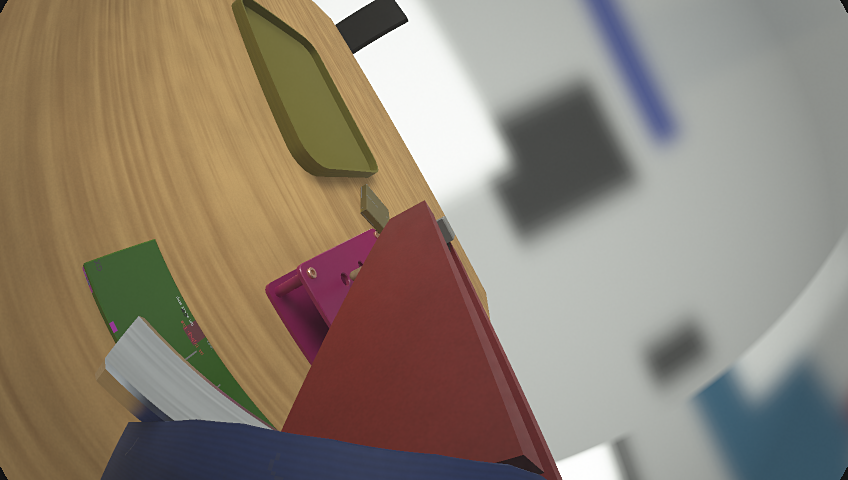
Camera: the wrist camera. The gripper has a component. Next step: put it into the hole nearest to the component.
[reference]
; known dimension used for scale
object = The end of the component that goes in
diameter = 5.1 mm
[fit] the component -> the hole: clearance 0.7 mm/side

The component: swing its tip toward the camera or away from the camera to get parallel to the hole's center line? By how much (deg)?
0°
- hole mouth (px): x=345, y=279
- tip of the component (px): x=350, y=277
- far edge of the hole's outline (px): x=348, y=277
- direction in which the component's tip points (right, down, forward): [-0.87, 0.45, 0.23]
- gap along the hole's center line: 3.1 mm
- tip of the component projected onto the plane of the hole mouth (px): x=345, y=280
